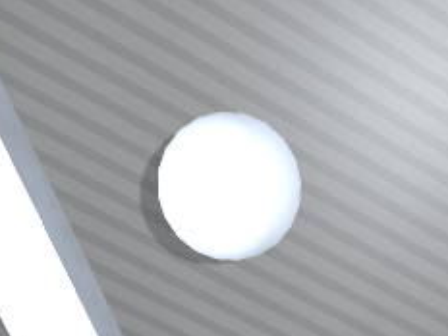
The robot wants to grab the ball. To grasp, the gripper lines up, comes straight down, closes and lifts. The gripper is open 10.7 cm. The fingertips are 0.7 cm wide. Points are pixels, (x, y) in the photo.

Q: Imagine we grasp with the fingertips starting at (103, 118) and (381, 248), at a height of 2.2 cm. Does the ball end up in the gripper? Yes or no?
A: Yes
